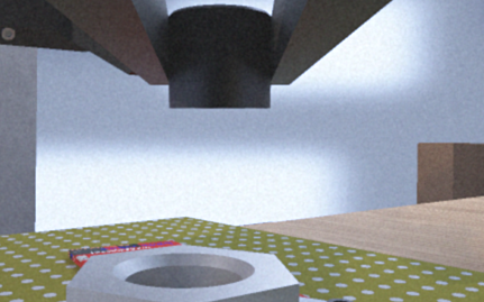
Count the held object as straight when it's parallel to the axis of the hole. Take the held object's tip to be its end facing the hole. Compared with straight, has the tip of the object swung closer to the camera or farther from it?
farther
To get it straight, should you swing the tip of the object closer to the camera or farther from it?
closer
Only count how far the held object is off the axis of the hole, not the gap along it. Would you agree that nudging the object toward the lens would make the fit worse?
No
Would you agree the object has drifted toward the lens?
No
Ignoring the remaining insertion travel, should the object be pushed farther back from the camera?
No.
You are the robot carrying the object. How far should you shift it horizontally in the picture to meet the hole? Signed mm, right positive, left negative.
-5.8 mm
